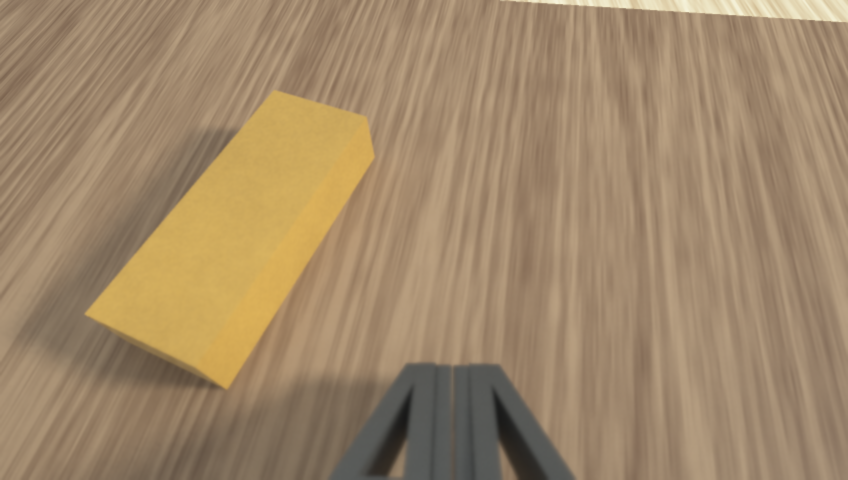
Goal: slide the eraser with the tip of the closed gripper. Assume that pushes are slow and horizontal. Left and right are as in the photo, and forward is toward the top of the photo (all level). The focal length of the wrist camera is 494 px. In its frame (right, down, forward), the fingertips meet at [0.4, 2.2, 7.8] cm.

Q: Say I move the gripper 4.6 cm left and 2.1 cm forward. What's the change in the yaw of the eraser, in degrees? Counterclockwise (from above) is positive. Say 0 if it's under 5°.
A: -32
